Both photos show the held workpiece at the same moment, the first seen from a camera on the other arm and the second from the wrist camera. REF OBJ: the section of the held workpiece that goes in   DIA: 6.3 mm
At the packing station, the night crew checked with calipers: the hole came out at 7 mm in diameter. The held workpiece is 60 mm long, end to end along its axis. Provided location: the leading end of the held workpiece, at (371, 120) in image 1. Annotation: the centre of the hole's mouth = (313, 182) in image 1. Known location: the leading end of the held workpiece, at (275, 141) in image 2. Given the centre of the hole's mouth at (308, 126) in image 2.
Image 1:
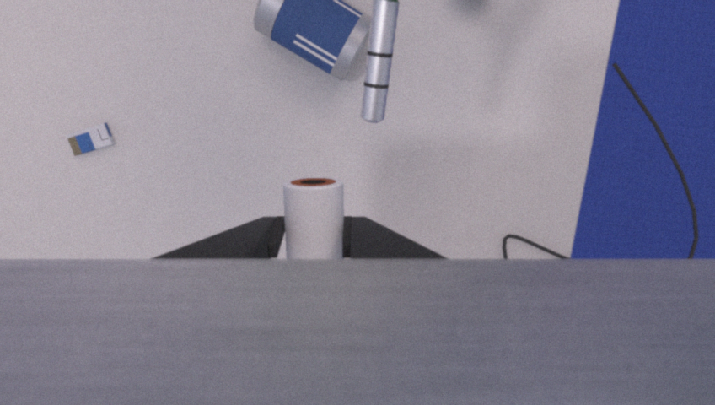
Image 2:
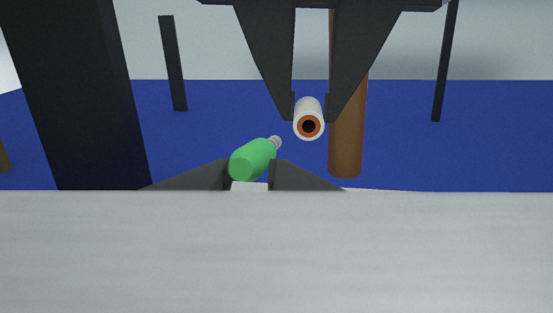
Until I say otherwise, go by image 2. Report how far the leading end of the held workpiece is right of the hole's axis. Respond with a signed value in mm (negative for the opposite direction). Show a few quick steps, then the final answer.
Tip at (275, 141), hole at (308, 126)
Gap along the axis ≈ 15.5 mm
Pushed straight in, it lands at (277, 131)
Its miss has a component of 30.8 px left
Scale that way ≈ 1.99 px/mm
Offset = 30.8 / 1.99 = 15.5 mm
Answer: -15.5
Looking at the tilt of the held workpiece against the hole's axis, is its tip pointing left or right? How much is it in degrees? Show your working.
Tip at (275, 141)
50 mm back along its center line: (248, 163)
If it were straight, that would be at (264, 191)
The difference has a component of 17.7 px left
At about 3.01 px/mm, that's 17.7 / 3.01 = 5.9 mm
Its tail end leans asin(5.9 / 50) = 7° that way, so its tip points right
Answer: 7° right
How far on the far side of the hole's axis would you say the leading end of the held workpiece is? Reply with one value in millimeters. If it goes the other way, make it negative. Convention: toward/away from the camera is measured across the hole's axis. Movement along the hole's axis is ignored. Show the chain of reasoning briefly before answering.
Image 2: tip at (275, 141), hole at (308, 126)
Image 1: tip at (371, 120), hole at (313, 182)
Let g be the gap along the axis, d the offset away from image 2's camera, and s the offset to the right in image 2
s ≈ -15.5 mm
In image 2 it looks 6.2 mm out along the axis: 0.29 g + 0.95 d + 0.14 s = 6.2
In image 1 it looks 15.7 mm out along the axis: 0.98 g + 0.18 d + 0.02 s = 15.7
Solving: g = 15.6 mm, d = 4.1 mm
Answer: +4.1
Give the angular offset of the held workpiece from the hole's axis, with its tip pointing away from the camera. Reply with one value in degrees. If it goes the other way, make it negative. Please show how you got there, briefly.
Tip at (275, 141)
50 mm back along its center line: (248, 163)
If it were straight, that would be at (264, 191)
The difference has a component of 25.1 px closer to the camera
At about 2.73 px/mm, that's 25.1 / 2.73 = 9.2 mm
Its tail end leans asin(9.2 / 50) = 11° that way, so its tip points farther from the camera
Answer: +11
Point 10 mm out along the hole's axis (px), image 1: (312, 143)
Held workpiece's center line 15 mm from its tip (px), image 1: (379, 62)
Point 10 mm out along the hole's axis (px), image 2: (309, 132)
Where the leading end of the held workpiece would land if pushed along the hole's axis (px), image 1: (372, 179)
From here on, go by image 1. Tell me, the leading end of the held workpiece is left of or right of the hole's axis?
Right
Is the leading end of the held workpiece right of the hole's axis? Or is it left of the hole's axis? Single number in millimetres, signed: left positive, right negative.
-15.7
